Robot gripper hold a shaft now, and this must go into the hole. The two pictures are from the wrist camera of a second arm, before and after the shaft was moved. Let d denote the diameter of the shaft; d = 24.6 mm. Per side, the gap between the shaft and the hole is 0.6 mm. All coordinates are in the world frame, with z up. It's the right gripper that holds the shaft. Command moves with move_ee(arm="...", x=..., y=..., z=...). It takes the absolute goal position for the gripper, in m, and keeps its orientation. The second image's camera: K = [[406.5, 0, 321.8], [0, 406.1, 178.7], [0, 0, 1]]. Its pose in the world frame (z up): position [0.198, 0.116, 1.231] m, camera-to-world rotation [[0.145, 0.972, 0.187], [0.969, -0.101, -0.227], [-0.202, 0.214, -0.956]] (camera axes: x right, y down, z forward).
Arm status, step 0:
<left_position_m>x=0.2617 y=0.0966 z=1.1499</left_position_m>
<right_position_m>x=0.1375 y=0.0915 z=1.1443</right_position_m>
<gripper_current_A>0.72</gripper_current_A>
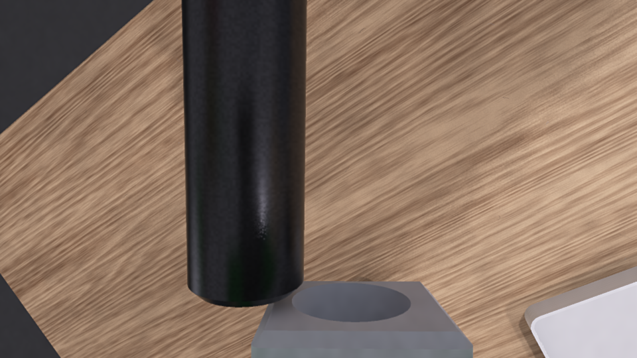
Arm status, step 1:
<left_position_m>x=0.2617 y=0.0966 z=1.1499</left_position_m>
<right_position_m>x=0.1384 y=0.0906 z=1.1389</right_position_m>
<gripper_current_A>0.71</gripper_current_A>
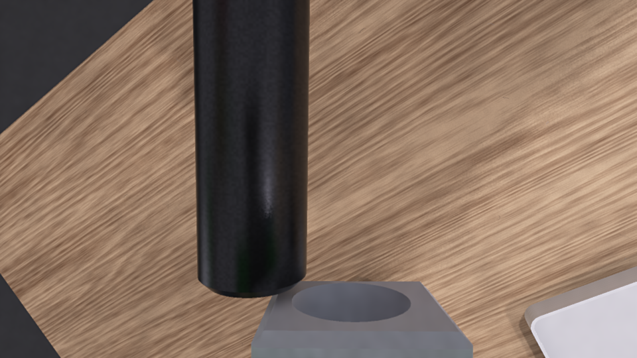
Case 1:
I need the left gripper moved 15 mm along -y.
move_ee(arm="left", x=0.2617, y=0.0816, z=1.1499)
